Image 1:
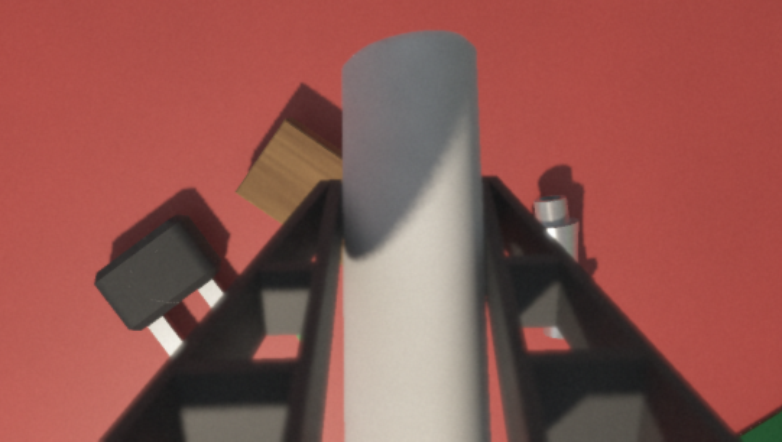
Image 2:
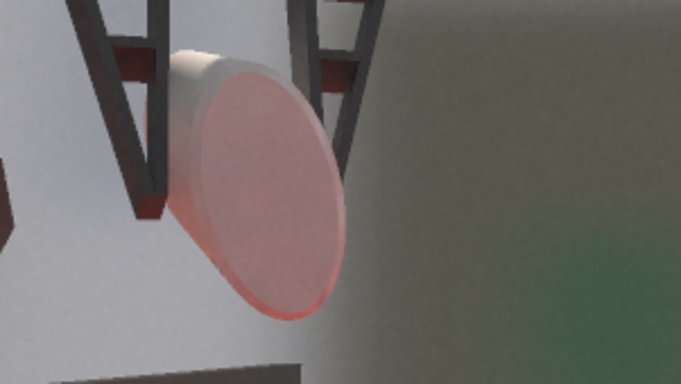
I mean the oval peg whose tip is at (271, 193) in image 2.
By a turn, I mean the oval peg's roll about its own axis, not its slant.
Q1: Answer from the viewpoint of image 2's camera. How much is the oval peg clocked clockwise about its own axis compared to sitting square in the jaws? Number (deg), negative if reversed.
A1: -18

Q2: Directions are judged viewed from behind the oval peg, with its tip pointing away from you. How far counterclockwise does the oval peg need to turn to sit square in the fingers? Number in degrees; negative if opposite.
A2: 18

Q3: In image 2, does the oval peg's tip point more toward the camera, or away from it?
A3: Toward

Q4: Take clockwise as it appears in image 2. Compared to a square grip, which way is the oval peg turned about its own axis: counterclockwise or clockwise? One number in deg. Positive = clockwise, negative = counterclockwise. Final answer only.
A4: -18

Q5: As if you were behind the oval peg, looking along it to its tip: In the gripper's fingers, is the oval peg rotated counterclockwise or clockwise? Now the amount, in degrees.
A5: Clockwise, 18 degrees
